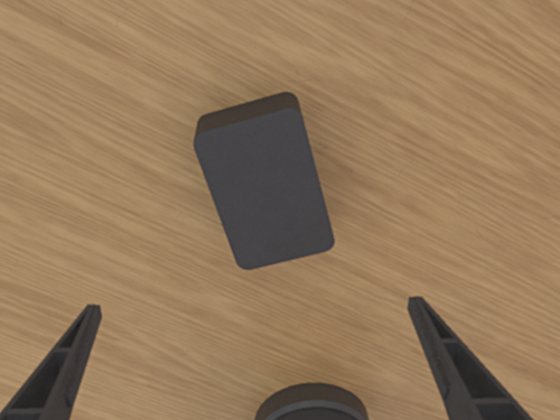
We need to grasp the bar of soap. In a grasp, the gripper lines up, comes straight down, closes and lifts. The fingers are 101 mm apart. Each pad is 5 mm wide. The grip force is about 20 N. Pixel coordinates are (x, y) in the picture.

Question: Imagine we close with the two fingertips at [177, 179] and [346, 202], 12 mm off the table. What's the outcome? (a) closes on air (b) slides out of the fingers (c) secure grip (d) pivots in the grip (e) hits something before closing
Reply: c
